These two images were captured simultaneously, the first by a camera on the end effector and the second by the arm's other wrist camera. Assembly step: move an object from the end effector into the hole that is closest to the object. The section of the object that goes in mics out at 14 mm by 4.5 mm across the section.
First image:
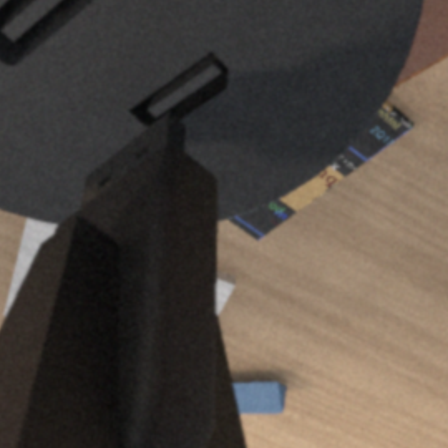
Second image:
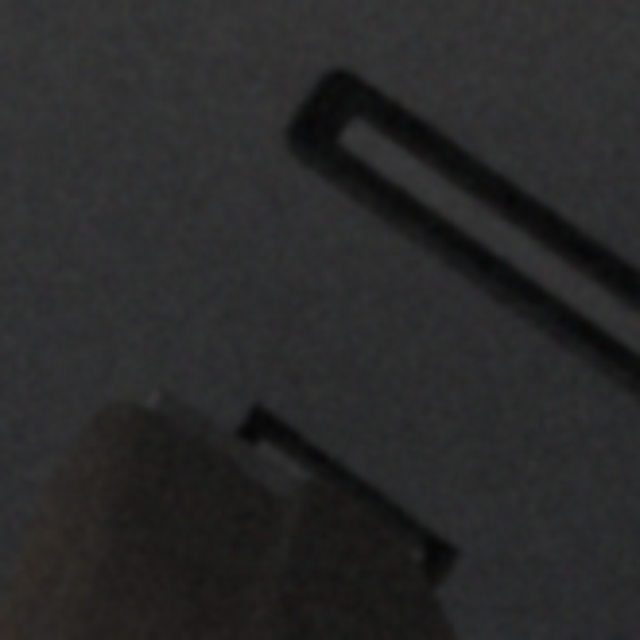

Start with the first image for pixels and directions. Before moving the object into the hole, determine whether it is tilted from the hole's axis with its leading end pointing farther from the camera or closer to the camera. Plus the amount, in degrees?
Farther, 4°
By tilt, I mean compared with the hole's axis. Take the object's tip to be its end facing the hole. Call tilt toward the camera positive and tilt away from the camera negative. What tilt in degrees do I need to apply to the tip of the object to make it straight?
+4°
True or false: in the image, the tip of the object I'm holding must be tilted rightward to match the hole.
True
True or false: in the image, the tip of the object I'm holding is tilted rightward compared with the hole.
False
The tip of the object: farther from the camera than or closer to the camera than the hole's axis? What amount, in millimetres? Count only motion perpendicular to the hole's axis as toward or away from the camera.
Farther, 4.6 mm
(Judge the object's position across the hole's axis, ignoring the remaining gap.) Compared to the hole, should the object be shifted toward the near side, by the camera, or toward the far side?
Toward the near side, 4.6 mm.
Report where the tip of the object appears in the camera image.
(140,154)
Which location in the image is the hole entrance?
(182,95)
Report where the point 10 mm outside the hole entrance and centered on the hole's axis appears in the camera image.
(164,150)
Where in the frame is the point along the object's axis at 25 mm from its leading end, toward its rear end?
(121,319)
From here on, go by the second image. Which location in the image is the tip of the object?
(244,488)
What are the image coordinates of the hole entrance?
(334,511)
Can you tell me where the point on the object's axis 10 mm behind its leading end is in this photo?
(233,567)
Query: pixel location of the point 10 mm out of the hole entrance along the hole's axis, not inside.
(320,558)
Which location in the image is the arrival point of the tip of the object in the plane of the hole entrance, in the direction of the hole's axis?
(258,459)
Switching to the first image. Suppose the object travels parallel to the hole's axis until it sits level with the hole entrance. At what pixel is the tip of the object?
(153,117)
